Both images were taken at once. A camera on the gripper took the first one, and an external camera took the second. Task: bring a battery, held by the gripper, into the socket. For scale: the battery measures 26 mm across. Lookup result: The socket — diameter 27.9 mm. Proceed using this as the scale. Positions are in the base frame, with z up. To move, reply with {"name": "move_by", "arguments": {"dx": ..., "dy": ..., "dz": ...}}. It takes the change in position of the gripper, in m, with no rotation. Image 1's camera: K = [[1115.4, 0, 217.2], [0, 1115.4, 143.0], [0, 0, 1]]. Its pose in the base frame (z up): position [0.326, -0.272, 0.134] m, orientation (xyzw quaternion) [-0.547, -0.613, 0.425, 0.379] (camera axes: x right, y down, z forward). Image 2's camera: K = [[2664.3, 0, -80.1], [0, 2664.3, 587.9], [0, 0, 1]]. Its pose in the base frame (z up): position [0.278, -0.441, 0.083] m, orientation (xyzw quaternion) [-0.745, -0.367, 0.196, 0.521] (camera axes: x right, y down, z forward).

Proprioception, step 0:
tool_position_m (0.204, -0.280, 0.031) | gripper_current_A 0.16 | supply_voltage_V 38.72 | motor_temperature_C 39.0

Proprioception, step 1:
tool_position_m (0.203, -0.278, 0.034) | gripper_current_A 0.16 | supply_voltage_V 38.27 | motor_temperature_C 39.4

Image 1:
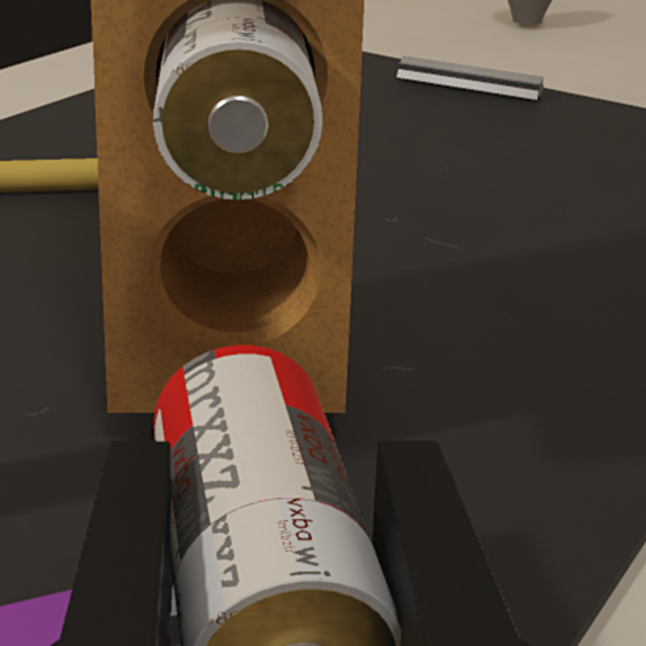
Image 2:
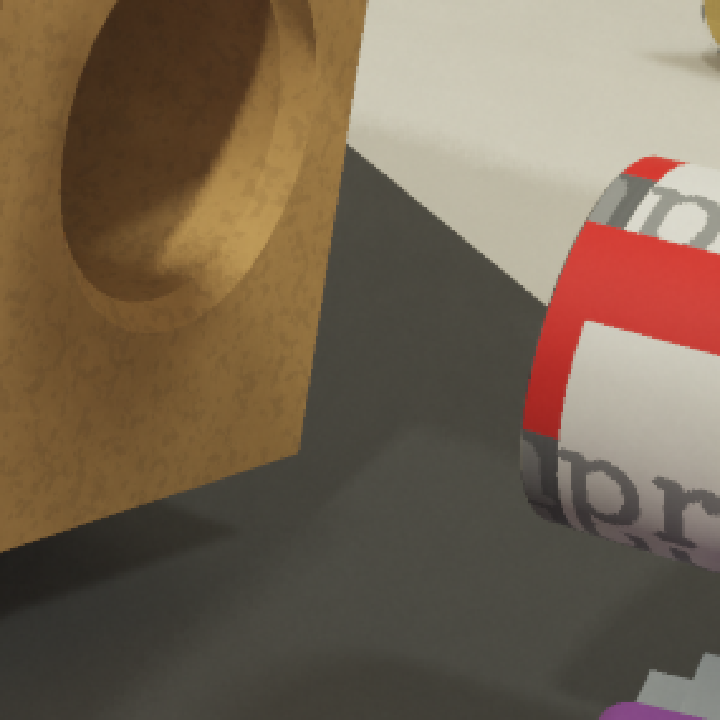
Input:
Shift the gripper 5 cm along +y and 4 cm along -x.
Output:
{"name": "move_by", "arguments": {"dx": -0.040, "dy": 0.050, "dz": 0.000}}
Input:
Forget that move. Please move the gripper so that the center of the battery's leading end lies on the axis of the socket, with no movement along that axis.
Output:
{"name": "move_by", "arguments": {"dx": 0.000, "dy": 0.000, "dz": 0.006}}
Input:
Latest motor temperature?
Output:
39.4 C
